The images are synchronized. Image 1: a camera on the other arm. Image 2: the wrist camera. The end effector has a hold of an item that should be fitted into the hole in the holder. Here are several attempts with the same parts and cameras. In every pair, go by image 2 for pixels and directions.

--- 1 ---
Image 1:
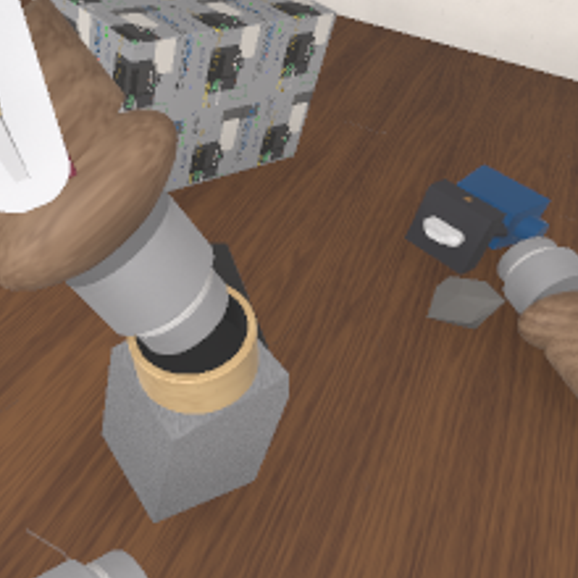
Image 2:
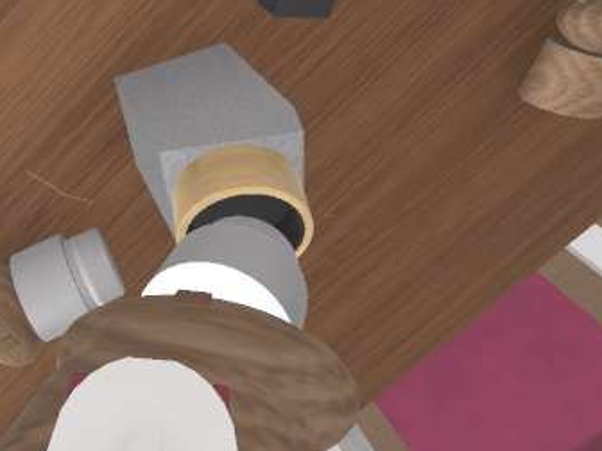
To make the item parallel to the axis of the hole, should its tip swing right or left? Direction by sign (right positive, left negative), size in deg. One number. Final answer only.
-17
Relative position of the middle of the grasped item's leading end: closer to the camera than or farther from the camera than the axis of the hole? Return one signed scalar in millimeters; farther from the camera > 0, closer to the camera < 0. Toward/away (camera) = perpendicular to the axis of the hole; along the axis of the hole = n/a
1.6
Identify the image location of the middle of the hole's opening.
(244,237)

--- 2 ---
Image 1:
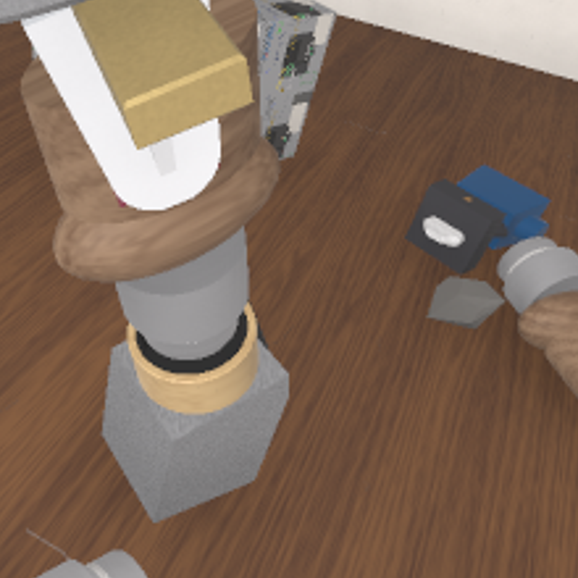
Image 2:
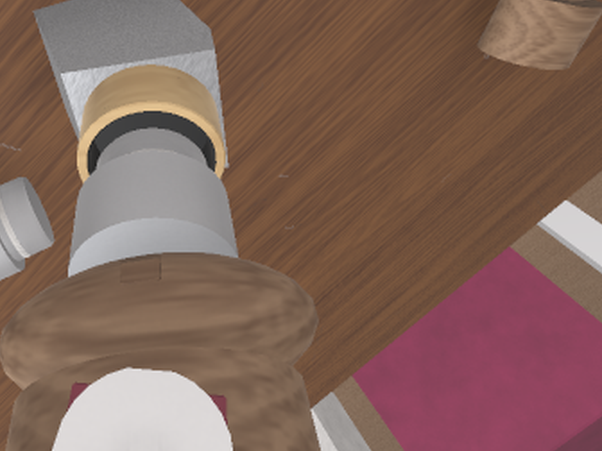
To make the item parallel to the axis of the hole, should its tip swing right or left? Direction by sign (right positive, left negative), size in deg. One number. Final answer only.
0
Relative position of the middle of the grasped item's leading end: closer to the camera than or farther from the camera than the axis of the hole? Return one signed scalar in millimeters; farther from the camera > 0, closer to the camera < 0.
0.0
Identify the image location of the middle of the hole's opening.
(151,164)

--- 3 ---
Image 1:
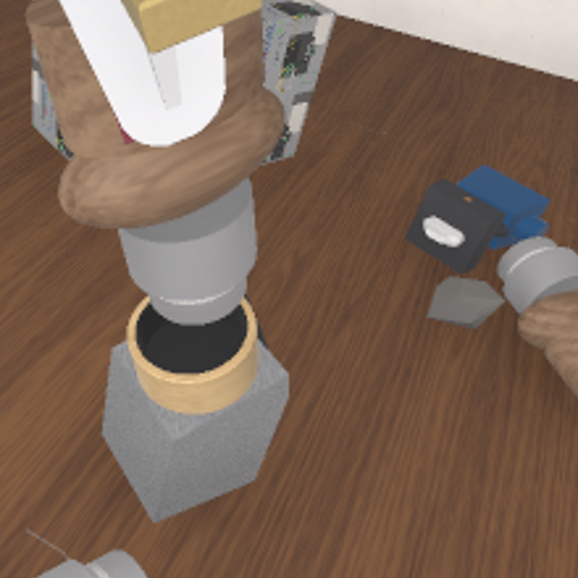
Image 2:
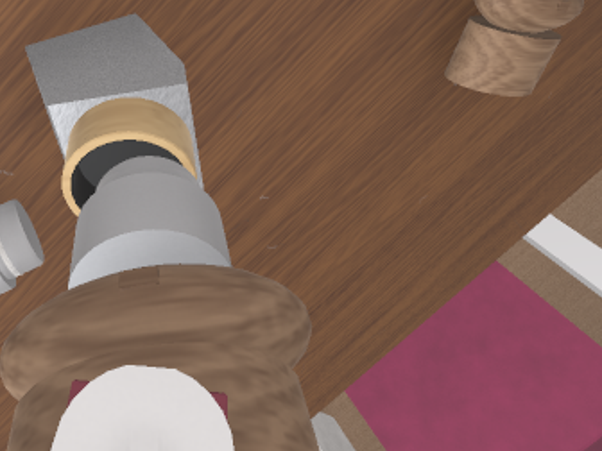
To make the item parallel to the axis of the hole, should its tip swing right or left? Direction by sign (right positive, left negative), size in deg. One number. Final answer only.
0
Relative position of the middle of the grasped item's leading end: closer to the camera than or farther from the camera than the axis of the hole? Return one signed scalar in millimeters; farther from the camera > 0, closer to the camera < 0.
-4.2
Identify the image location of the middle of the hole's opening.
(130,187)

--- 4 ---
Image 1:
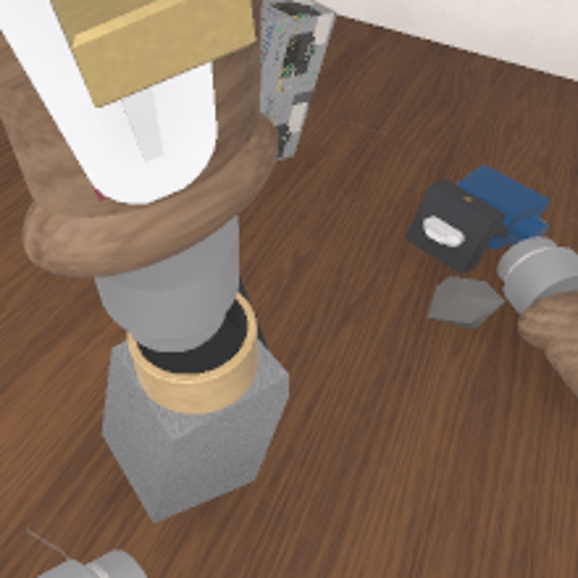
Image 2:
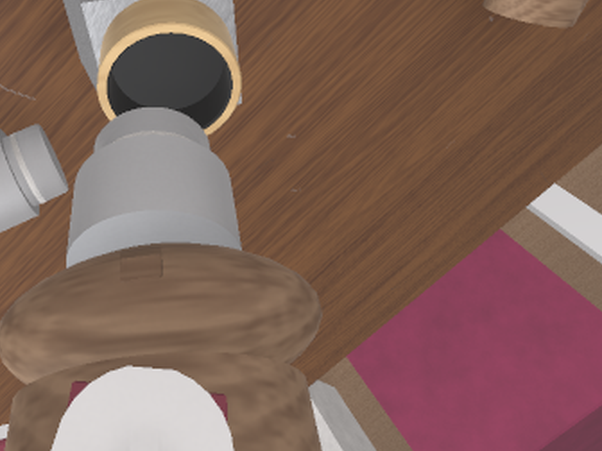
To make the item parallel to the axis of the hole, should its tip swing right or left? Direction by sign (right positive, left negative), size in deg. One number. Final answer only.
0
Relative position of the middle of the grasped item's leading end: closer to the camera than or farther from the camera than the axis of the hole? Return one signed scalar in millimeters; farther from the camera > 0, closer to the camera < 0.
5.2
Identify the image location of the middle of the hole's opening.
(169,89)

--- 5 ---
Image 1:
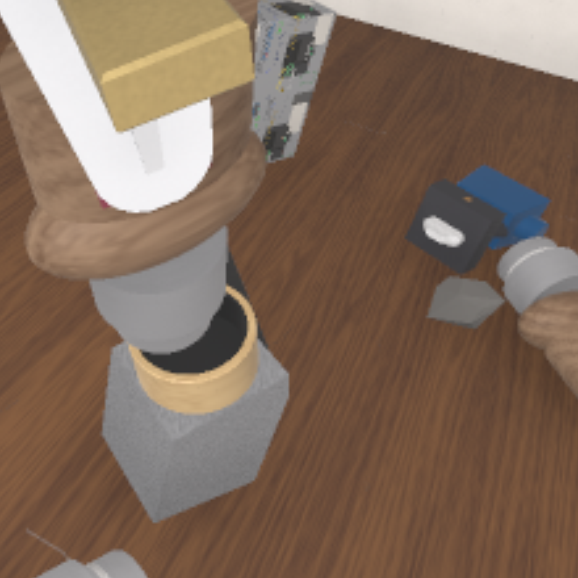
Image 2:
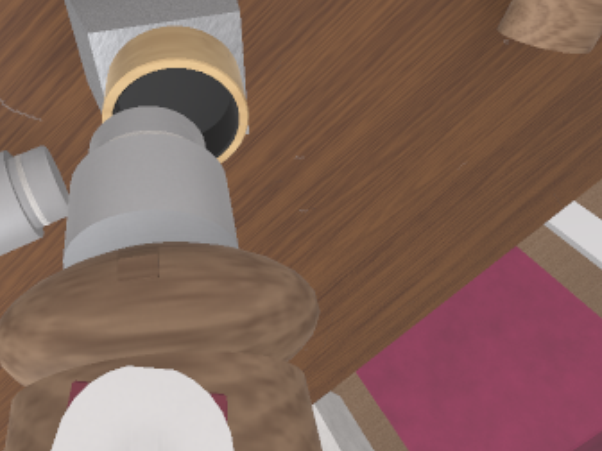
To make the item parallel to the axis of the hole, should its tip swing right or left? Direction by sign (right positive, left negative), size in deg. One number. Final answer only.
2
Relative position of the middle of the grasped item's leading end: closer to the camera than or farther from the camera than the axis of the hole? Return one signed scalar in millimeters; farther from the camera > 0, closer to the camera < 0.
-0.4
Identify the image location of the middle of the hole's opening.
(175,123)
